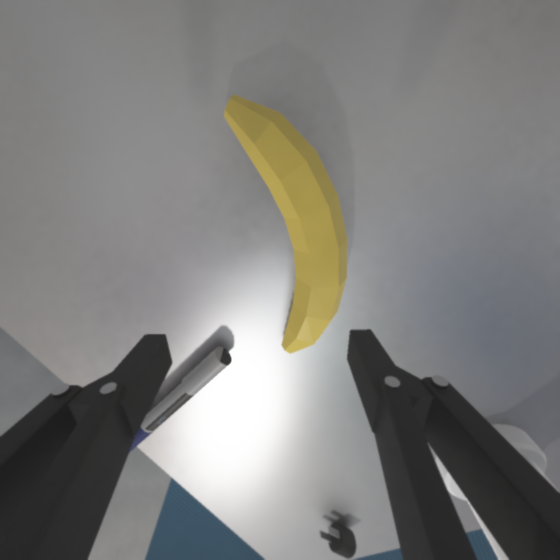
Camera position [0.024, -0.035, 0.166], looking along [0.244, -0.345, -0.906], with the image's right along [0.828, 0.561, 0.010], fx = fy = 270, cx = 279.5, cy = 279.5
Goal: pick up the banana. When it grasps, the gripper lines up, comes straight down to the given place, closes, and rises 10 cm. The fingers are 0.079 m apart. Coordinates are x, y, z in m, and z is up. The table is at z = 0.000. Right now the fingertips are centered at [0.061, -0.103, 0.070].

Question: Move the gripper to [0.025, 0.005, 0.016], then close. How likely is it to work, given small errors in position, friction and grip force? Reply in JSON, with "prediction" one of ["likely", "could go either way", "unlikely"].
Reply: {"prediction": "unlikely"}
